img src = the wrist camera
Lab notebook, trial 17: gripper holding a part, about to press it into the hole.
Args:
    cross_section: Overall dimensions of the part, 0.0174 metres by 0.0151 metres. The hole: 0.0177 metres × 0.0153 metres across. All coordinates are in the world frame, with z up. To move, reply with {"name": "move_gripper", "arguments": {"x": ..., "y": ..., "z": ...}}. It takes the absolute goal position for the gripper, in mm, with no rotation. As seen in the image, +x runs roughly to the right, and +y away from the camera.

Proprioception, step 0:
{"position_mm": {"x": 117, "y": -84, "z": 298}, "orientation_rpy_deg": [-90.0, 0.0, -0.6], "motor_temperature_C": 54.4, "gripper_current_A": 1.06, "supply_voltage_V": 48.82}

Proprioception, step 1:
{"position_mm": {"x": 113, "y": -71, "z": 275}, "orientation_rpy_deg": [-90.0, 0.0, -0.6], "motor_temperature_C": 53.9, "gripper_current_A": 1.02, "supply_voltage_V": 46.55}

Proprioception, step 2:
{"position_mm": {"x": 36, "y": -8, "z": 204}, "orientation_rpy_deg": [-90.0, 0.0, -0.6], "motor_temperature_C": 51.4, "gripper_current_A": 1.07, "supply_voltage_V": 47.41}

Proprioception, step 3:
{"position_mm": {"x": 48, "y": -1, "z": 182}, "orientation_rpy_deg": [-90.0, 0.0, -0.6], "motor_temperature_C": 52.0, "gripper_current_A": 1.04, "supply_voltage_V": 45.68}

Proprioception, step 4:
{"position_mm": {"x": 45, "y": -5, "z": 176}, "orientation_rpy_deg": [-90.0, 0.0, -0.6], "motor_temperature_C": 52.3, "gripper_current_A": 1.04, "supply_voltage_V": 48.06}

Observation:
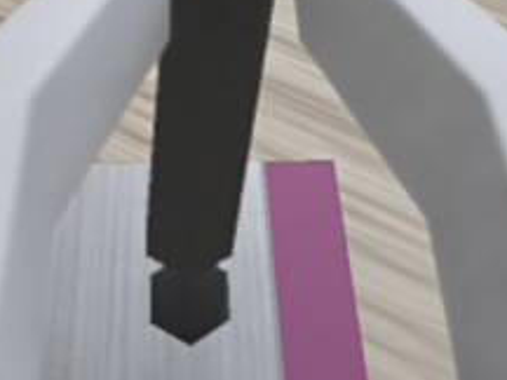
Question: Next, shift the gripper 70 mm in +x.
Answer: {"name": "move_gripper", "arguments": {"x": 115, "y": -5, "z": 176}}
